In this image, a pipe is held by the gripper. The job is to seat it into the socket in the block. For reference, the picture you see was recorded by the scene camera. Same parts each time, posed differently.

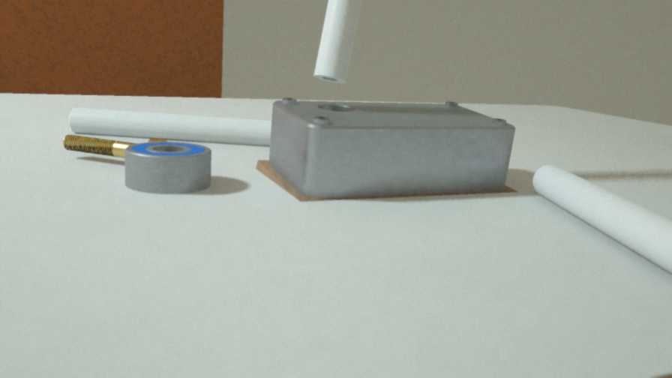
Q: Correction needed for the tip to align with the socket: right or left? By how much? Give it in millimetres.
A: Right, 3.2 mm
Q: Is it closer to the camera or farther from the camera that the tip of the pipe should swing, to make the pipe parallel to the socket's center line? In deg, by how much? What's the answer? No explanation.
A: Farther, 17 deg
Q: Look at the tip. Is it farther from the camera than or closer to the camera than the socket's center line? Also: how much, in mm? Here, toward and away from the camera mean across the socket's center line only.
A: Farther, 0.6 mm
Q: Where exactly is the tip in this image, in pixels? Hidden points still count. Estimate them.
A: [329, 79]
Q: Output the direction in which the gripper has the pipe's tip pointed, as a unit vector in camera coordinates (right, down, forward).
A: [-0.19, 0.98, 0.00]

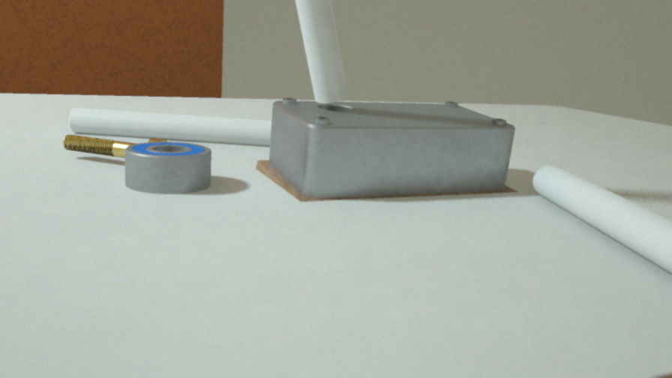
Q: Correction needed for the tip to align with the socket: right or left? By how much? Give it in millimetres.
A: Right, 2.0 mm
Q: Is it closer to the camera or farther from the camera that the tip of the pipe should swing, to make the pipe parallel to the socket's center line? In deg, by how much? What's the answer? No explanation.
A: Closer, 11 deg
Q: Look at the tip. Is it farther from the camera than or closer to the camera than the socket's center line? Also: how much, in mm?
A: Closer, 4.0 mm
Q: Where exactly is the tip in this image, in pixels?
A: [331, 97]
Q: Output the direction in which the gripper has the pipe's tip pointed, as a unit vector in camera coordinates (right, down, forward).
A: [0.17, 0.87, 0.46]

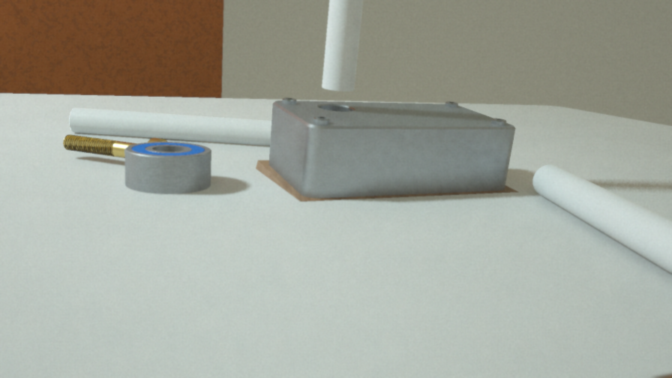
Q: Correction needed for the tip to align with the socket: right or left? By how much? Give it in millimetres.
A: 0.0 mm
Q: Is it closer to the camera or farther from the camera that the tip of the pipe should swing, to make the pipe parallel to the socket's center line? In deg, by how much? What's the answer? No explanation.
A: 0 deg
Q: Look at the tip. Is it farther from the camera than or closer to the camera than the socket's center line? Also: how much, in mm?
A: 0.0 mm
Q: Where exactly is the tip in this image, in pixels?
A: [338, 88]
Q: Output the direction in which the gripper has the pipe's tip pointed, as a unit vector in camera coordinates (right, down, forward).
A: [-0.09, 0.95, 0.30]

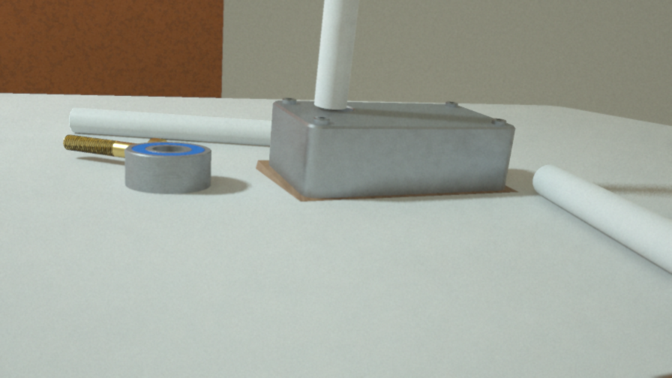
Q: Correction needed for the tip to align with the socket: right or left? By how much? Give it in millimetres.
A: Right, 2.1 mm
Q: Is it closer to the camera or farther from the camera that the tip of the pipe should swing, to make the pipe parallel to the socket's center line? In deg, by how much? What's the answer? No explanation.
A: Closer, 2 deg
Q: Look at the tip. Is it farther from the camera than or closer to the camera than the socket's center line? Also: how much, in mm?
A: Closer, 4.6 mm
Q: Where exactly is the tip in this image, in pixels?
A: [330, 105]
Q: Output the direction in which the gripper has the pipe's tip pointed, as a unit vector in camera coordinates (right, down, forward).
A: [-0.11, 0.94, 0.33]

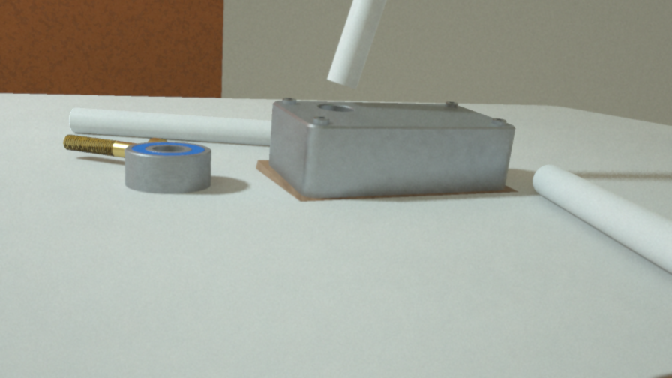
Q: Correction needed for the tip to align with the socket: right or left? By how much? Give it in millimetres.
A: Left, 1.1 mm
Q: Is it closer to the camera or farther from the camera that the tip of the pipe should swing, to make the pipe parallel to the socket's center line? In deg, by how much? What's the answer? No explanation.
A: Farther, 8 deg
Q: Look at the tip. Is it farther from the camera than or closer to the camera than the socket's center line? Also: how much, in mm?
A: Farther, 10.9 mm
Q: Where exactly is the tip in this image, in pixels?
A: [341, 84]
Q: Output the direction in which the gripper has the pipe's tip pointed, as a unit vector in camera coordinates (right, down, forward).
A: [-0.32, 0.93, 0.16]

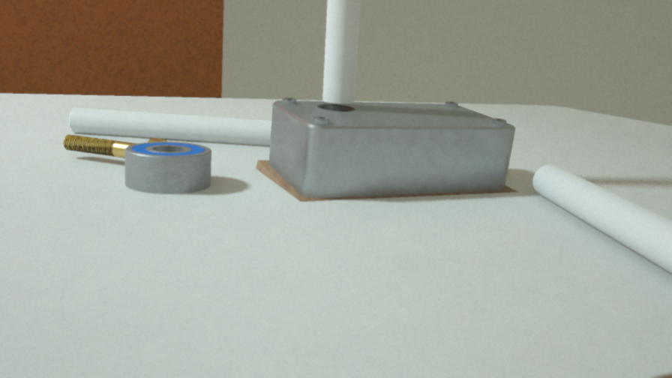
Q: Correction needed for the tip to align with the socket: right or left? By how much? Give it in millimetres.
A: Left, 0.6 mm
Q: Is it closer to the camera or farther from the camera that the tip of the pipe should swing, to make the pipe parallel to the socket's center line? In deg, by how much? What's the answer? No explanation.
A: Farther, 3 deg
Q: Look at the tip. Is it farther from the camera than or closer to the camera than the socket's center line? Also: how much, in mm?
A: Farther, 2.4 mm
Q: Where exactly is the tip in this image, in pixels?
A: [338, 101]
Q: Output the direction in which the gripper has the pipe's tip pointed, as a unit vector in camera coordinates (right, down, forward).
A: [-0.05, 0.97, 0.25]

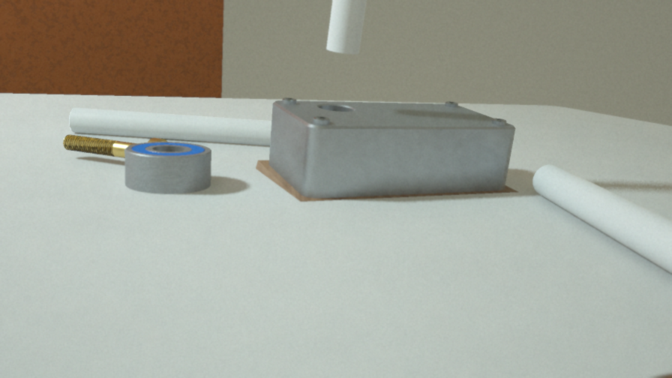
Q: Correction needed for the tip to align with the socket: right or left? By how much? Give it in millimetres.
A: Left, 0.4 mm
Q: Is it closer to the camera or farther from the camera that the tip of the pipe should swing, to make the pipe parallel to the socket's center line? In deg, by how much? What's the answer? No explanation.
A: Closer, 2 deg
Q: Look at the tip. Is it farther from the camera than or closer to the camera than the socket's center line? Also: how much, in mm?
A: Closer, 0.1 mm
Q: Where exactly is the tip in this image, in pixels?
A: [342, 51]
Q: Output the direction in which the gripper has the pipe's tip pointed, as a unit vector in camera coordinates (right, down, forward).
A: [-0.13, 0.94, 0.32]

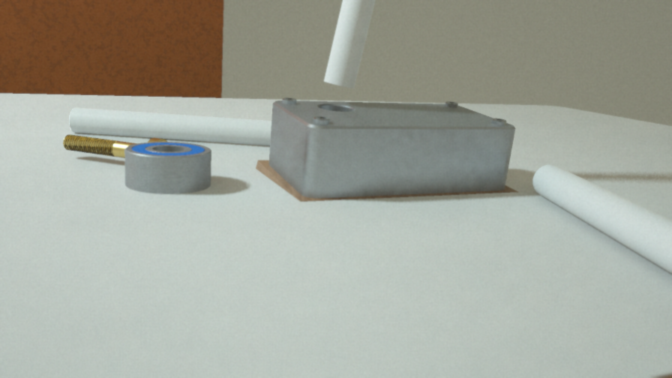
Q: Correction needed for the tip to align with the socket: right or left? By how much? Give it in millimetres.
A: Left, 0.2 mm
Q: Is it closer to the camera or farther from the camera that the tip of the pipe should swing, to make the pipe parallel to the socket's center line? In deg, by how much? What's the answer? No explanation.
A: Farther, 6 deg
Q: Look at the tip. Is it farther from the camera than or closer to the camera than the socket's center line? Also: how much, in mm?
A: Farther, 9.9 mm
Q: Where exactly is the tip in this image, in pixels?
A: [339, 84]
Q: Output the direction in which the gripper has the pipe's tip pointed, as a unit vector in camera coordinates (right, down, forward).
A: [-0.23, 0.95, 0.20]
